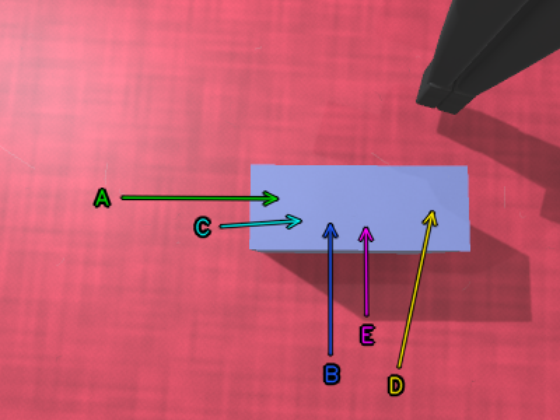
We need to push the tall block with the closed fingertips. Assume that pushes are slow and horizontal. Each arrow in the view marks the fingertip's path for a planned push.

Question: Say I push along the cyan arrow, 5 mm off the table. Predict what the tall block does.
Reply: It slides along with almost no turn.
